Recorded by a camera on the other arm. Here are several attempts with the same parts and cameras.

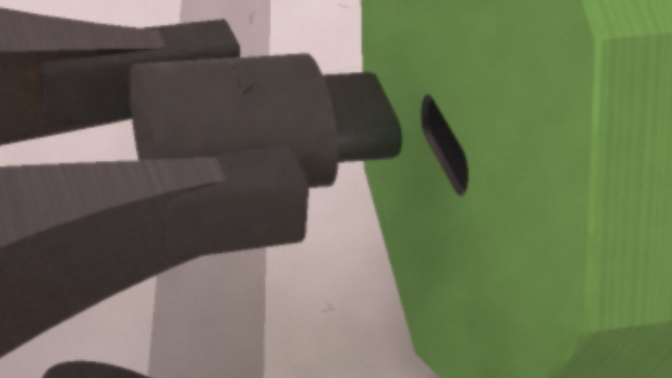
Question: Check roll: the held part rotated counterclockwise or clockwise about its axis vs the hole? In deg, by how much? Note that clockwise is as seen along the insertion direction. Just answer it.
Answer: 3 degrees counterclockwise
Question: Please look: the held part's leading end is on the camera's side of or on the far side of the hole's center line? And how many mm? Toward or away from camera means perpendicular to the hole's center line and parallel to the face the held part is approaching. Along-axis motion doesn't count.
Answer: 1.9 mm to the camera's side
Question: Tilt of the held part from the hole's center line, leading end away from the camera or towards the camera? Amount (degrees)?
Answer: 3 degrees towards
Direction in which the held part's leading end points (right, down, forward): [0.99, -0.10, 0.14]

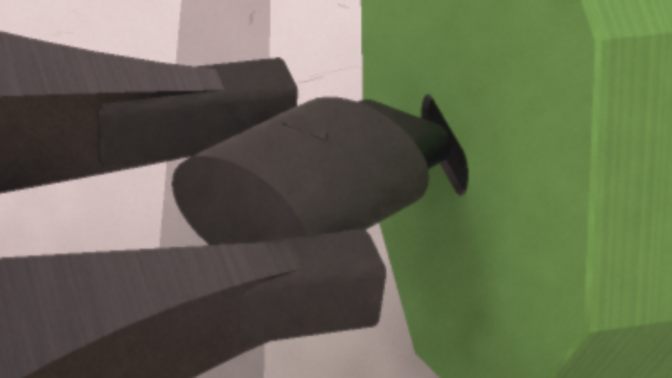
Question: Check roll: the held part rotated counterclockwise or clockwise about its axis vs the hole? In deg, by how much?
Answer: 10 degrees counterclockwise
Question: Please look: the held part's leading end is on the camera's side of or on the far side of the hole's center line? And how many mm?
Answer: 3.0 mm to the far side
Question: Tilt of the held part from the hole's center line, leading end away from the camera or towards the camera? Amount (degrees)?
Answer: 28 degrees away
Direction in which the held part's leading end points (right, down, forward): [0.71, -0.44, 0.55]

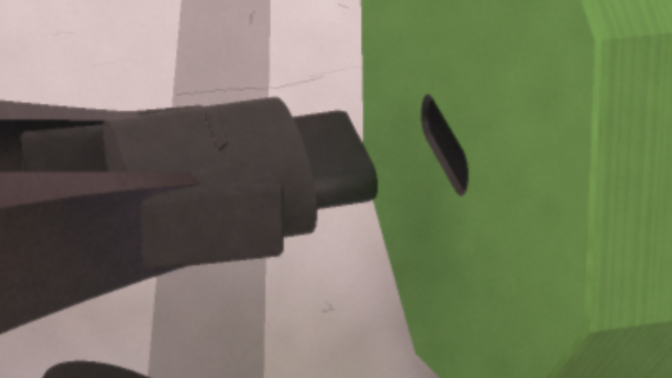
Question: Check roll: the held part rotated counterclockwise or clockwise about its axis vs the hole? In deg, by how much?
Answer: 1 degree clockwise
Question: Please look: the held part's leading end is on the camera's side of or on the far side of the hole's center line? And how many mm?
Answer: 0.0 mm
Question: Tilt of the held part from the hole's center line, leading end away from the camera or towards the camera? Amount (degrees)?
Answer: 1 degree towards
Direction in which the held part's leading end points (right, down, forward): [0.97, -0.17, 0.15]

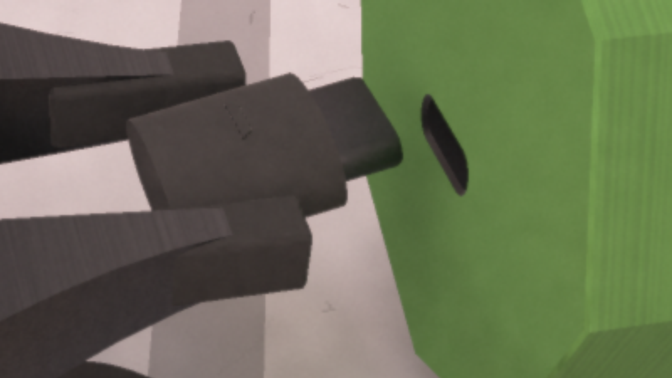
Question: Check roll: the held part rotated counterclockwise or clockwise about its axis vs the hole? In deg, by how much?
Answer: 3 degrees clockwise
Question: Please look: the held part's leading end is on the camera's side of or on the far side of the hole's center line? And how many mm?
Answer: 3.0 mm to the far side
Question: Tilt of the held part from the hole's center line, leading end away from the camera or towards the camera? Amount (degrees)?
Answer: 2 degrees towards
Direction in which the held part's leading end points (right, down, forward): [0.95, -0.30, 0.12]

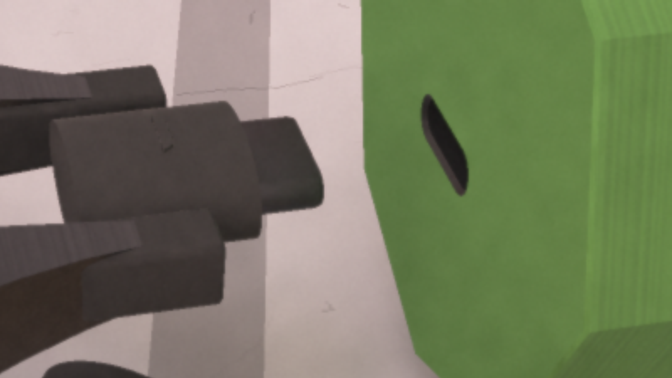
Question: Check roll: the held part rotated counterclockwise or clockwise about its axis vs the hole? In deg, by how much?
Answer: 0 degrees
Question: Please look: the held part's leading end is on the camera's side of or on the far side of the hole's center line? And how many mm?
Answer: 0.0 mm
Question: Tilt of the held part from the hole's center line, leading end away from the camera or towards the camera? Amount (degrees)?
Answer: 0 degrees
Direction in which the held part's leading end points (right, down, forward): [0.97, -0.15, 0.18]

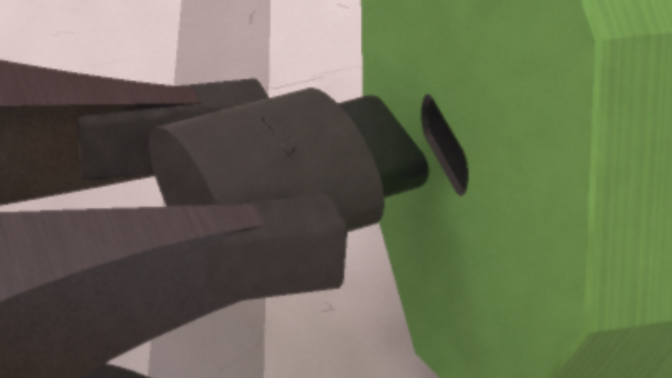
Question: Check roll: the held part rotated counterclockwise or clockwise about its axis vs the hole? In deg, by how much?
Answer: 8 degrees clockwise
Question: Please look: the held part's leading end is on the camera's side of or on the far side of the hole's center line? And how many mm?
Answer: 5.8 mm to the far side
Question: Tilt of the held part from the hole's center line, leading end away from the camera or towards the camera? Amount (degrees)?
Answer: 11 degrees away
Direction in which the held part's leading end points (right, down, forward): [0.89, -0.30, 0.33]

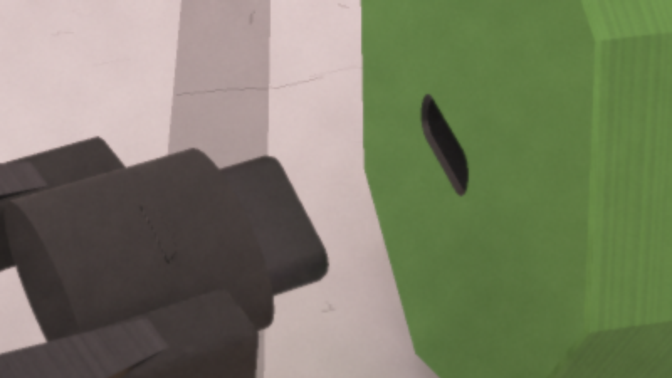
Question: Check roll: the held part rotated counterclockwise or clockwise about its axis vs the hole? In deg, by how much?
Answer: 23 degrees clockwise
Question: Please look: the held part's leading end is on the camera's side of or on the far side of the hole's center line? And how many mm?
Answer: 22.5 mm to the camera's side
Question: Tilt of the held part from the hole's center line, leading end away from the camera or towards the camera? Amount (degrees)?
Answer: 11 degrees away
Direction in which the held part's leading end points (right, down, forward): [0.89, -0.32, 0.34]

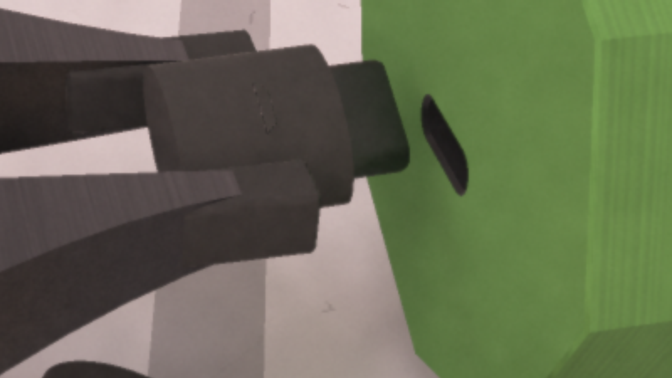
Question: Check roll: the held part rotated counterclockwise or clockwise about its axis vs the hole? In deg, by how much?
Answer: 25 degrees clockwise
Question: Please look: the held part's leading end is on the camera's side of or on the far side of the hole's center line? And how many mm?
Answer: 6.0 mm to the far side
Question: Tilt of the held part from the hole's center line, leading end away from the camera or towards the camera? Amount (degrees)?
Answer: 2 degrees away
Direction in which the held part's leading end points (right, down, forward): [0.96, -0.18, 0.21]
